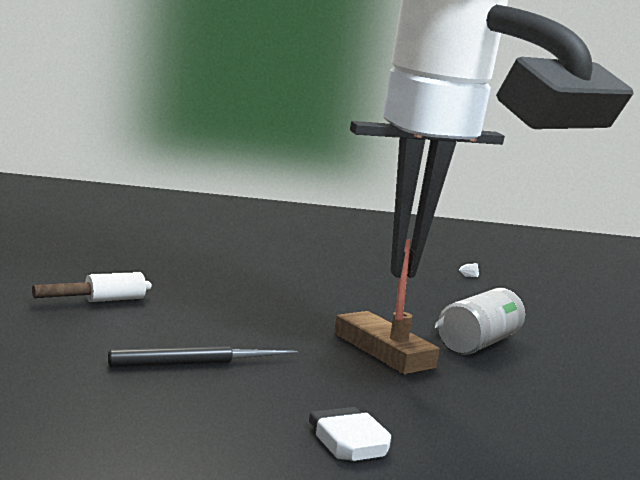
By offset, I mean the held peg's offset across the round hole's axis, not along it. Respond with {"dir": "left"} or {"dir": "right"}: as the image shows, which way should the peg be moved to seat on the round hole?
{"dir": "right"}
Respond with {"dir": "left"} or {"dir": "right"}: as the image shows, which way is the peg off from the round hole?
{"dir": "left"}
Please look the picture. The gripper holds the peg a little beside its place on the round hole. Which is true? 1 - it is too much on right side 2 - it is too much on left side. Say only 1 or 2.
2
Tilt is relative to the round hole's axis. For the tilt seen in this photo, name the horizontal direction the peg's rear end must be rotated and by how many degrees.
Right, 3°
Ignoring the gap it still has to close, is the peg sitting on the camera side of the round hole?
Yes
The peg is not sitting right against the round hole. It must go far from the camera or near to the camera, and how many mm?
Far from the camera, by 25 mm.
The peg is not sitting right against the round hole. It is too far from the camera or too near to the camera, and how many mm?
Too near to the camera, by 25 mm.
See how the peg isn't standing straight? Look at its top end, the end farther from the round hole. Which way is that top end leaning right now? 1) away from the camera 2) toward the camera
1
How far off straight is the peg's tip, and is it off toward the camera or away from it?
11°, toward the camera
